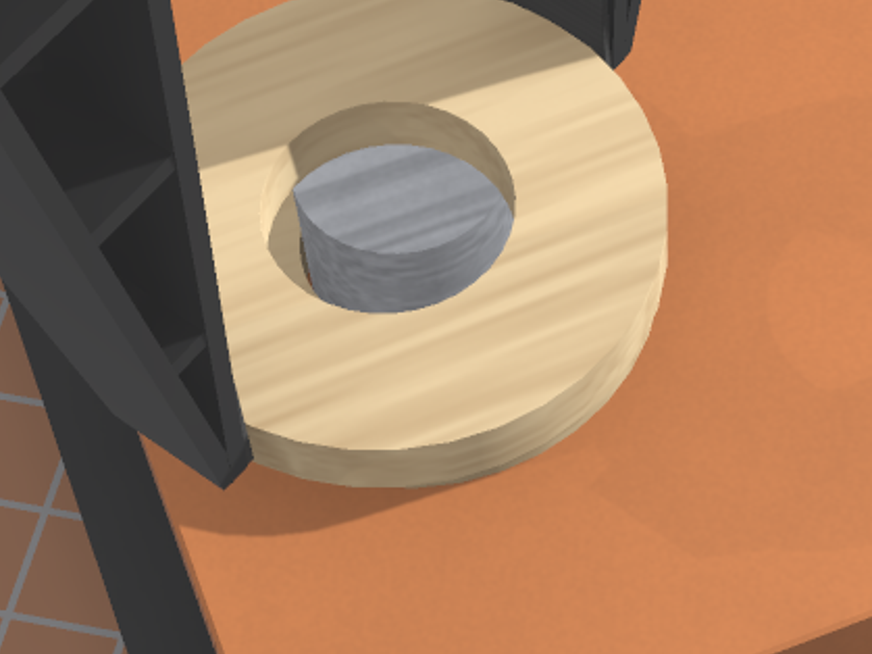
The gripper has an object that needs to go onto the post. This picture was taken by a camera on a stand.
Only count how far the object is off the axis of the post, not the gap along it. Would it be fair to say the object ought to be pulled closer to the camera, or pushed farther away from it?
pushed
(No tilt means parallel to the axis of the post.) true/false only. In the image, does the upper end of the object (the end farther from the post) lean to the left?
false
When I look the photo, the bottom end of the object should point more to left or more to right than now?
right
